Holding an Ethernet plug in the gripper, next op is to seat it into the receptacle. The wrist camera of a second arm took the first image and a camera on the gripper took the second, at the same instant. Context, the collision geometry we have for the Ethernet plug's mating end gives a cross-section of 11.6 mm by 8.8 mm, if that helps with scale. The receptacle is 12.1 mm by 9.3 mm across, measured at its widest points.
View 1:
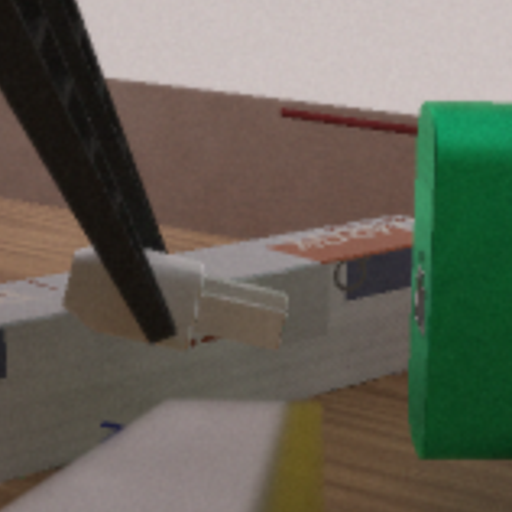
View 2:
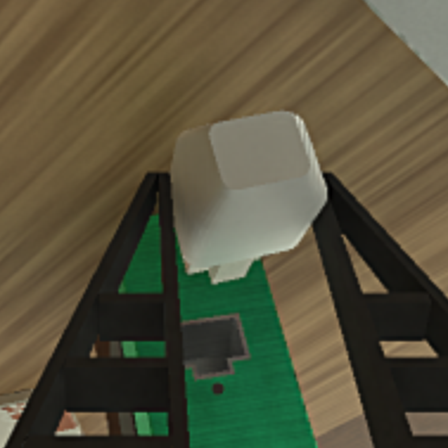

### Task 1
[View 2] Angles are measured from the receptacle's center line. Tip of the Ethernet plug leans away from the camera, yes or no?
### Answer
Yes
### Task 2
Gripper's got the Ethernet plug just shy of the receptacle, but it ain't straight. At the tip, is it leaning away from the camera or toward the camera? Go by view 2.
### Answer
Away
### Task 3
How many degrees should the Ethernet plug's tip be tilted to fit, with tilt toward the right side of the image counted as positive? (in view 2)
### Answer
4°
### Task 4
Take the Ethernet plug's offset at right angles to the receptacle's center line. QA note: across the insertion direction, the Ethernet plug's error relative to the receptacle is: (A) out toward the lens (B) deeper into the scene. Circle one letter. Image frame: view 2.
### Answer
B
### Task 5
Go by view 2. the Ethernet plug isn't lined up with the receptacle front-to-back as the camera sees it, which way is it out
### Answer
back, away from the camera
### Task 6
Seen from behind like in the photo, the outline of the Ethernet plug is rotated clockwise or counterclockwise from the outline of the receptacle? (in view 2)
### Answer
counterclockwise
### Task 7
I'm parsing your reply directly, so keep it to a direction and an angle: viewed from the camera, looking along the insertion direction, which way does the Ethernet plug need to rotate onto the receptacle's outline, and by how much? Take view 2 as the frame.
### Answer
clockwise 4°
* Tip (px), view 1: (280, 325)
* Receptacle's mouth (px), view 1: (420, 304)
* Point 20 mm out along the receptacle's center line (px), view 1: (306, 303)
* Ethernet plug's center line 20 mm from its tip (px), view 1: (167, 299)
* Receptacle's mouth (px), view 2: (206, 341)
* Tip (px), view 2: (218, 246)
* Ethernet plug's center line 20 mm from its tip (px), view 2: (237, 200)
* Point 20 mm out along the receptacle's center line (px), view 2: (216, 285)
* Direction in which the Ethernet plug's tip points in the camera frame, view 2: [-0.04, 0.43, 0.90]
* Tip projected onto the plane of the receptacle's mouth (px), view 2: (205, 318)
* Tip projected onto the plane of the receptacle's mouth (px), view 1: (418, 326)
